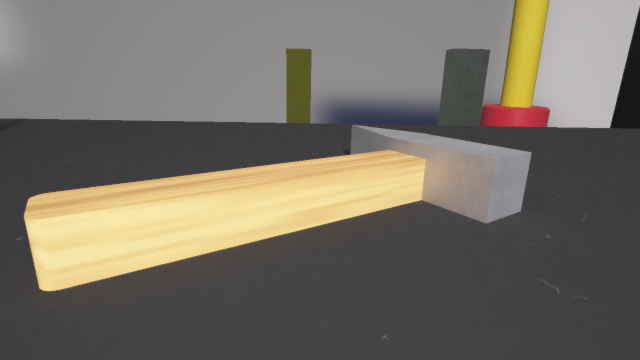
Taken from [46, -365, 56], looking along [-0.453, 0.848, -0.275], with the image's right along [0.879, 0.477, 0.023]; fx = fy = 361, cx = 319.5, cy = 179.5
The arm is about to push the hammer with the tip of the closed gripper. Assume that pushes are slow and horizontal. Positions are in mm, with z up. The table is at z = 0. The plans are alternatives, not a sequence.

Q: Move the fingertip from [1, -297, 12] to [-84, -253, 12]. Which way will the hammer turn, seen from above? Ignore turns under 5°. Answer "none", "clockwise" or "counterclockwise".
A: clockwise

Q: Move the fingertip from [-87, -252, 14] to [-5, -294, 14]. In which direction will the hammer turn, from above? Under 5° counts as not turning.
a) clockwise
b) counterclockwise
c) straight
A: b

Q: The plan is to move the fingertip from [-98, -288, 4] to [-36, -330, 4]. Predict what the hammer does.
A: It slides, and turns counterclockwise by about 20° (seen from above).

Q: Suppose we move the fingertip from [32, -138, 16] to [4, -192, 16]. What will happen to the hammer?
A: It slides along with almost no turn.
